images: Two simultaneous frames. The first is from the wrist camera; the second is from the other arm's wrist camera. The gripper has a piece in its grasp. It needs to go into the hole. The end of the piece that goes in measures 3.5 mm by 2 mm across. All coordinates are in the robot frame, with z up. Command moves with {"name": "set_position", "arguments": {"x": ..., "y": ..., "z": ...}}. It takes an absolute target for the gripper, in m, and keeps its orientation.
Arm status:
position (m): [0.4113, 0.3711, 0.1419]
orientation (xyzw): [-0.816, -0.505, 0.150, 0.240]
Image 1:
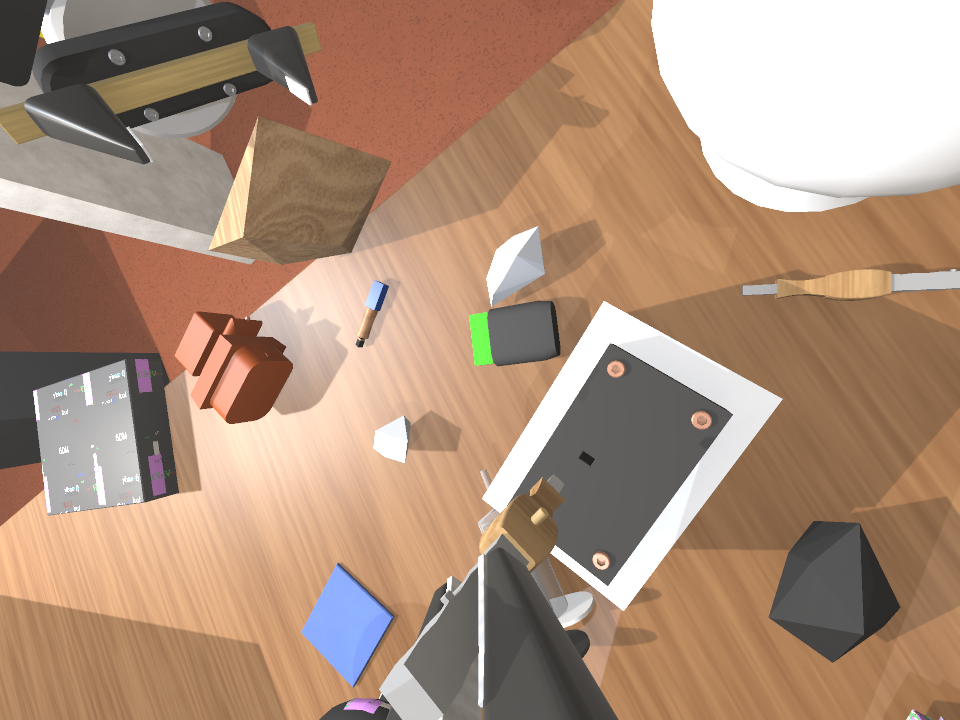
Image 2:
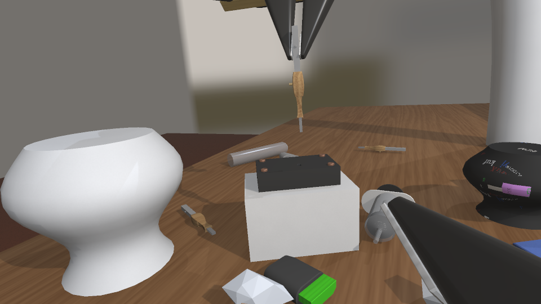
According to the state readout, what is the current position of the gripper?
[0.4113, 0.3711, 0.1419]
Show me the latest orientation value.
[-0.816, -0.505, 0.150, 0.240]
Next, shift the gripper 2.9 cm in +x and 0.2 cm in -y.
{"name": "set_position", "arguments": {"x": 0.4403, "y": 0.3691, "z": 0.1419}}
